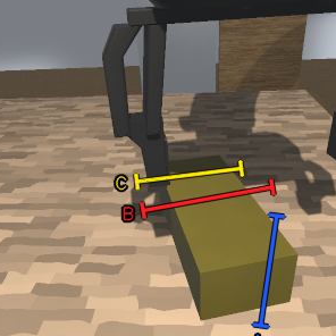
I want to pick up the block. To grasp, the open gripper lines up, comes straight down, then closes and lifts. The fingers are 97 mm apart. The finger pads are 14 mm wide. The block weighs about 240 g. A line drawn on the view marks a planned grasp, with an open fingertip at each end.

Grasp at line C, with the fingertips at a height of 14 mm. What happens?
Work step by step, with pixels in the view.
Open fingertips: (136, 181) and (241, 168)
Way in: clear.
Between the pads: nothing. They close 5 mm to the side of it.
Answer: The fingers miss it, and close on air.
